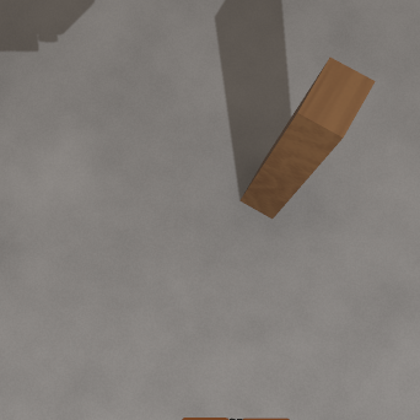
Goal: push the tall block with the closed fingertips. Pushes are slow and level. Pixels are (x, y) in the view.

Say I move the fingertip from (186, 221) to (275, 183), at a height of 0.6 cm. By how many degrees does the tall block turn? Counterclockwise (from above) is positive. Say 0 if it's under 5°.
0
